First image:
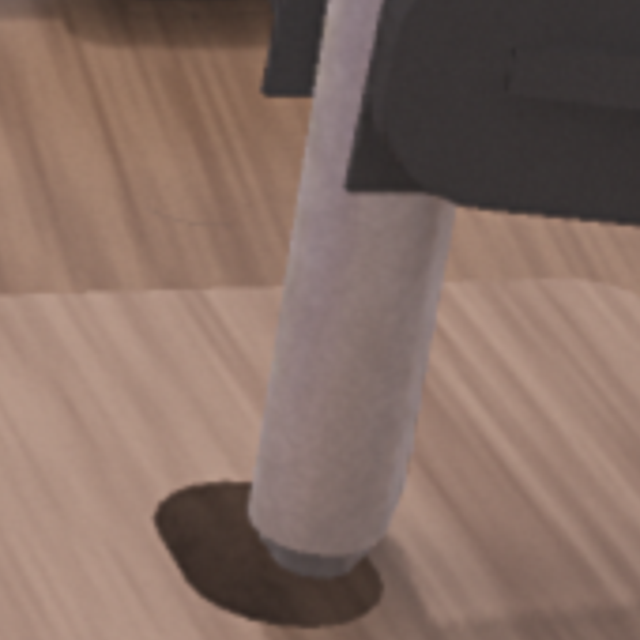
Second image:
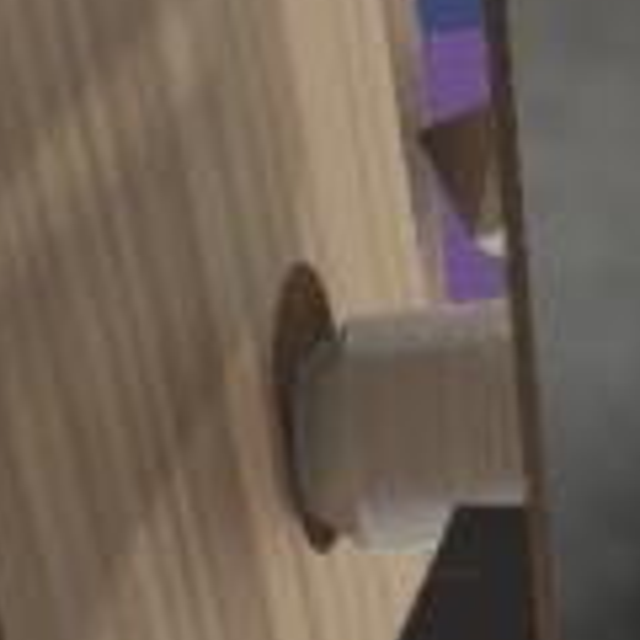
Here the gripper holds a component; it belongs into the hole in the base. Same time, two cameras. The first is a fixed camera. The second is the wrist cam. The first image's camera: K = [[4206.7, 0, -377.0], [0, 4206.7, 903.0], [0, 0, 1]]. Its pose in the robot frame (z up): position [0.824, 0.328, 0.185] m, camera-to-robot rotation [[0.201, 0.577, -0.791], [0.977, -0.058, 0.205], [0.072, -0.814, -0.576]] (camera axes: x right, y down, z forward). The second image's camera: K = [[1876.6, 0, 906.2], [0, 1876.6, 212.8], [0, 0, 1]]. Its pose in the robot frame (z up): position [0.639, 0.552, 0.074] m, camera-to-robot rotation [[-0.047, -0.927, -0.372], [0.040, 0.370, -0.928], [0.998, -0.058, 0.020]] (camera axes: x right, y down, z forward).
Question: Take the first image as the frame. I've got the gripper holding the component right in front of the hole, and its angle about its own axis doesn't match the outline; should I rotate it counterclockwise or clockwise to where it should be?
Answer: Rotate it 32° counterclockwise.

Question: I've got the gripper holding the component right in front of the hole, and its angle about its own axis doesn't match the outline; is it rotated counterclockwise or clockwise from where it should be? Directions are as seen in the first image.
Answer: It's rotated 32° clockwise from where it should be.

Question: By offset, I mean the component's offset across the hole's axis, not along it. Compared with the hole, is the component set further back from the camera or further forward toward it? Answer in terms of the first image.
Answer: Further back

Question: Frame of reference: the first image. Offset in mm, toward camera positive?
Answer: -2.1 mm
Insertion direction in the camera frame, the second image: [-1.00, 0.06, -0.02]
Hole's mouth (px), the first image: (267, 552)
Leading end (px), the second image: (307, 441)
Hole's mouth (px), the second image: (314, 407)
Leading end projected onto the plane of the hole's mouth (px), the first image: (318, 546)
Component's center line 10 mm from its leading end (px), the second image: (458, 422)

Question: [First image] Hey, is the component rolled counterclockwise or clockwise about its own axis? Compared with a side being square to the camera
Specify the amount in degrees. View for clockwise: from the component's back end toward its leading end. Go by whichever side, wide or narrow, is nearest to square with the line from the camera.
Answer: Clockwise, 8°
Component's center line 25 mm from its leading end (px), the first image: (372, 233)
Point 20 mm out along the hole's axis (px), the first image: (314, 301)
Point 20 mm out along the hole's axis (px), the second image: (608, 389)

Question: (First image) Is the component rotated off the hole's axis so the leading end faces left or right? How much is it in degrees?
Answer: Right, 1°

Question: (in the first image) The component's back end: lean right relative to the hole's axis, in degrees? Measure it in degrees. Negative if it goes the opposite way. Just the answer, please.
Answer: -1
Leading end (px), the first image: (319, 541)

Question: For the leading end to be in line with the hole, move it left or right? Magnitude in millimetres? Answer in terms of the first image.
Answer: Left, 3.5 mm

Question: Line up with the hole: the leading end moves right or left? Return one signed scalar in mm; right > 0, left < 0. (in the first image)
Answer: -3.5

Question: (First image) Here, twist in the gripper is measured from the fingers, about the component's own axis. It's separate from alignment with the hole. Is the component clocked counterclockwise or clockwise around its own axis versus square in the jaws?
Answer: Clockwise
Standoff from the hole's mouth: 0.5 mm

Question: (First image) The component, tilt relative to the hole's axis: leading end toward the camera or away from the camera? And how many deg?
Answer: Away, 4°

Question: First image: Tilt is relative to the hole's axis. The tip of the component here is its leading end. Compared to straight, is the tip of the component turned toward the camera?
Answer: No
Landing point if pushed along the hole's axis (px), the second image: (300, 441)
